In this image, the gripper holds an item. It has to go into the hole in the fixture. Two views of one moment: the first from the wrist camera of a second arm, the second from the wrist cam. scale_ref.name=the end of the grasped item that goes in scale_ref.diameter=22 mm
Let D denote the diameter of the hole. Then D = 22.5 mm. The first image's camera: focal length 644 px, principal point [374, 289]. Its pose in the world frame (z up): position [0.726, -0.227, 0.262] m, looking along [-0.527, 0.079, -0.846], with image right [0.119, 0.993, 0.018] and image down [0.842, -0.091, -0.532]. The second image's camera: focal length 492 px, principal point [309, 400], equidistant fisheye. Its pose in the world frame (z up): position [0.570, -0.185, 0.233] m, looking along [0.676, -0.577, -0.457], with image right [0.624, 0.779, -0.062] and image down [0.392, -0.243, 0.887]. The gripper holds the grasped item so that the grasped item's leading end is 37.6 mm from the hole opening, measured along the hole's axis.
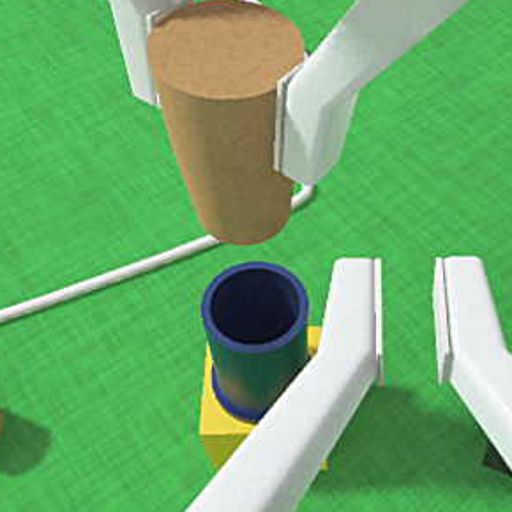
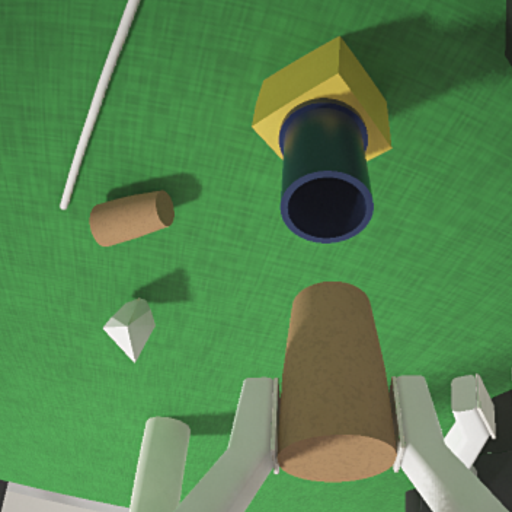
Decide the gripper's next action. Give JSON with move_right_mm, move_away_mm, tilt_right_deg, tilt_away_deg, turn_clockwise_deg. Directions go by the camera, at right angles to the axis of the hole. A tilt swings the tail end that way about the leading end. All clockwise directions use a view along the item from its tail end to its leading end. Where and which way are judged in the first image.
{"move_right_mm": 0.1, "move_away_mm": 0.0, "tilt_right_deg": 0, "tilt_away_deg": 0, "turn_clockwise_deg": 0}
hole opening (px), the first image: [255, 305]
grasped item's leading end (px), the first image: [244, 208]
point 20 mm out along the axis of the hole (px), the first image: [250, 259]
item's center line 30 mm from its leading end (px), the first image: [231, 90]
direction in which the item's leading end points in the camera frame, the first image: [-0.10, 0.53, 0.84]
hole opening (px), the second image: [327, 209]
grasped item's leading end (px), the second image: [331, 308]
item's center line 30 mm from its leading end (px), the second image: [335, 422]
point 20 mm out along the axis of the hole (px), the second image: [329, 256]
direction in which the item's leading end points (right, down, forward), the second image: [0.00, -0.87, 0.50]
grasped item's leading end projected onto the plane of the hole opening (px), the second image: [326, 209]
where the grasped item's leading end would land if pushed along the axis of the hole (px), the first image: [255, 305]
